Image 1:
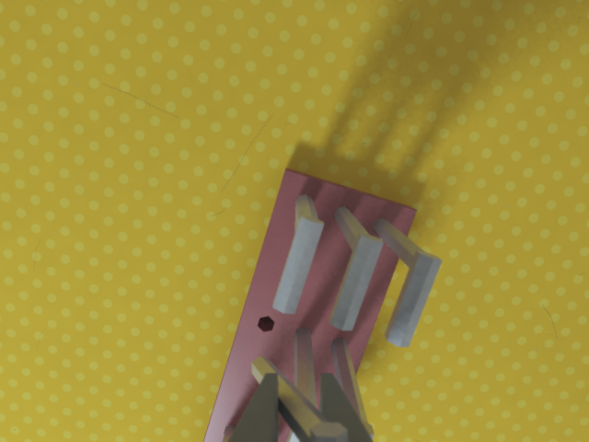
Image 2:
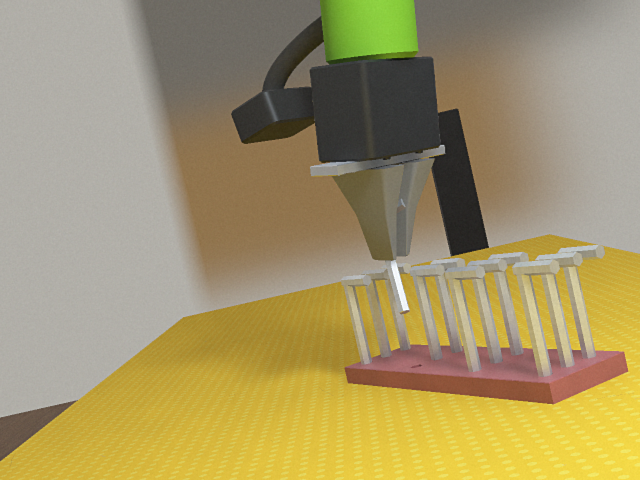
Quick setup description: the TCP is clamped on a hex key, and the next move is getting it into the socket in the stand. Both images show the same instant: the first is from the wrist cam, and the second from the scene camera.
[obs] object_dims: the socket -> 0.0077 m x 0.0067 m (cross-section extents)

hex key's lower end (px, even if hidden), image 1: [260, 366]
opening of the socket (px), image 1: [266, 324]
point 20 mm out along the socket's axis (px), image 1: [262, 347]
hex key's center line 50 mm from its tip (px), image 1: [306, 421]
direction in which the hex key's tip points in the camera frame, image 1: [-0.29, 0.10, 0.95]
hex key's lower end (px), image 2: [404, 312]
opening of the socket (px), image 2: [416, 366]
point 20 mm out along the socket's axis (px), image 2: [409, 334]
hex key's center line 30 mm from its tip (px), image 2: [392, 267]
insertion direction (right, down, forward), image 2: [0.22, 0.97, 0.05]
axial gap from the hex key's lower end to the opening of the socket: 33.6 mm
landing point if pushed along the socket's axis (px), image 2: [416, 366]
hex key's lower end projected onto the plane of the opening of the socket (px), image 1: [267, 323]
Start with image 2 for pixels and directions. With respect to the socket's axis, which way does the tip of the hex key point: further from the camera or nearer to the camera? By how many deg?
nearer, 23°
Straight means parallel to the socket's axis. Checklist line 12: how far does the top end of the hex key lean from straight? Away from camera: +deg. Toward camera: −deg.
23°
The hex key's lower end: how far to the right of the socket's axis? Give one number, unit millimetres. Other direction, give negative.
0.2
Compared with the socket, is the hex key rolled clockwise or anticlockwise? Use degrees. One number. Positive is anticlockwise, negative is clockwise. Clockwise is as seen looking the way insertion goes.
17
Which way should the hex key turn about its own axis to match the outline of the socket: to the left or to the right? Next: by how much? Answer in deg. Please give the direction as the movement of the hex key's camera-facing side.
left, 17°
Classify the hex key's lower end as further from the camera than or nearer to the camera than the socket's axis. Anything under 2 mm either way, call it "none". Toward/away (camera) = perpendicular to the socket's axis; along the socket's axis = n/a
none
